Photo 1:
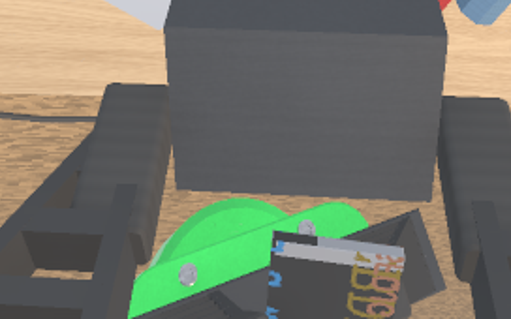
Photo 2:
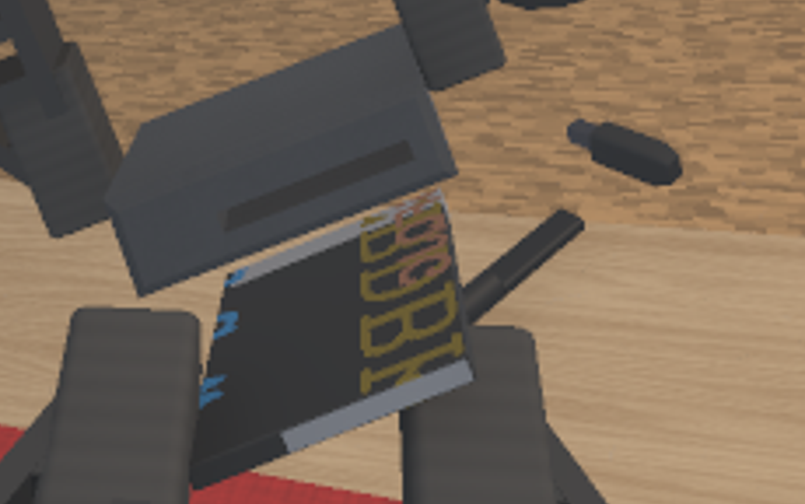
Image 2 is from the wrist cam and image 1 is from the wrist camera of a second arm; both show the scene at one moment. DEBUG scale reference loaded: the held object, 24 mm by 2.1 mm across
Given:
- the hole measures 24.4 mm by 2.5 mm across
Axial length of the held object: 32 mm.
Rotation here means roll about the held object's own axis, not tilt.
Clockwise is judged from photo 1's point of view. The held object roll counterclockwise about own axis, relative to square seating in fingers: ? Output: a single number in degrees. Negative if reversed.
-25
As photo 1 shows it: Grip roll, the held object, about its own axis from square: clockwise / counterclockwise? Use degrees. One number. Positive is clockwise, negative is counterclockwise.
25
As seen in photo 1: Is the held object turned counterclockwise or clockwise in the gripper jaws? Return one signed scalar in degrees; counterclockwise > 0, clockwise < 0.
-25
